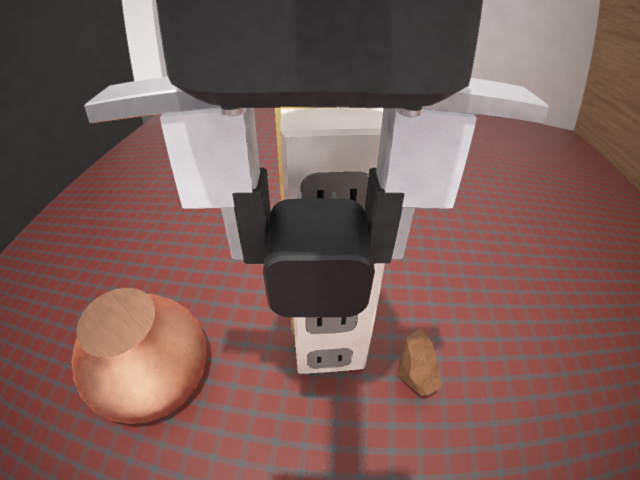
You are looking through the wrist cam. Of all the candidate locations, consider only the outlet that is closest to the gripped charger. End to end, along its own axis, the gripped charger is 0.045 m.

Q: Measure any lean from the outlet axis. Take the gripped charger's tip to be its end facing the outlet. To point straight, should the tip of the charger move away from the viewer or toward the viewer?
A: away

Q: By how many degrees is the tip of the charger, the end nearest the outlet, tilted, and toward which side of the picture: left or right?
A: 4° to the right

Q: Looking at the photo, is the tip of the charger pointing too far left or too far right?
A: It's pointing too far right.

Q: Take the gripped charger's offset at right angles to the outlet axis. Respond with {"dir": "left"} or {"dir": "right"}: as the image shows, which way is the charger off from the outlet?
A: {"dir": "left"}

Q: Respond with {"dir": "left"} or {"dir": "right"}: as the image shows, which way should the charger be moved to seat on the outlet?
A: {"dir": "right"}

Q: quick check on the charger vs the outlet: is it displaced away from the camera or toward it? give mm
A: toward the camera, 2.0 mm

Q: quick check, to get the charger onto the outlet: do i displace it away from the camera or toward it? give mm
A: away from the camera, 2.0 mm

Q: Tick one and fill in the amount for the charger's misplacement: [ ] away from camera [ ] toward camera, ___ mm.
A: Toward camera, 2.0 mm
